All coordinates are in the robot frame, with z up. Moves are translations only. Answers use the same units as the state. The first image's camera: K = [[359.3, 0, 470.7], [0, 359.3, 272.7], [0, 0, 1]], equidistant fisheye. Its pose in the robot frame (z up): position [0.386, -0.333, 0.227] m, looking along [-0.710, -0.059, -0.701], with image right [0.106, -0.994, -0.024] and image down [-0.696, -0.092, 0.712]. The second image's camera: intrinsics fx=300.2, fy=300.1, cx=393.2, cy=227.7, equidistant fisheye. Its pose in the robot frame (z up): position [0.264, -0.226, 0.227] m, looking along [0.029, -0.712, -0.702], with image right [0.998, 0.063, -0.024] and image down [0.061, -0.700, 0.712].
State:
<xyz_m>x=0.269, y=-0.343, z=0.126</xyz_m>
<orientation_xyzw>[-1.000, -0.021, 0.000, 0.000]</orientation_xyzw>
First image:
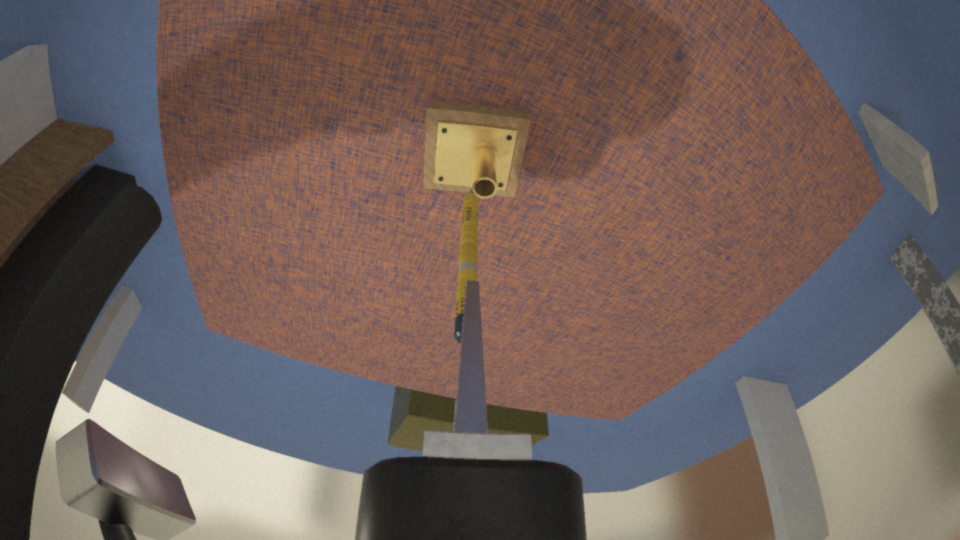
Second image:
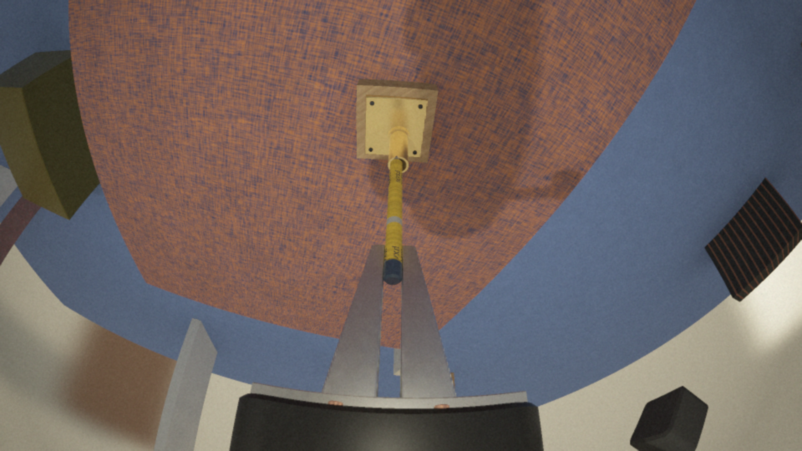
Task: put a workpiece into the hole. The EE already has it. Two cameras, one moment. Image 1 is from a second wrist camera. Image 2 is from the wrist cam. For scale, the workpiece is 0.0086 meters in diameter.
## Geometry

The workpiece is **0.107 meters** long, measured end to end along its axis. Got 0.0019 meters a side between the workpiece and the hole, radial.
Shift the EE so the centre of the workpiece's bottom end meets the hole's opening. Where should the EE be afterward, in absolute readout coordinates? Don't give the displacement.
x=0.271, y=-0.351, z=0.126
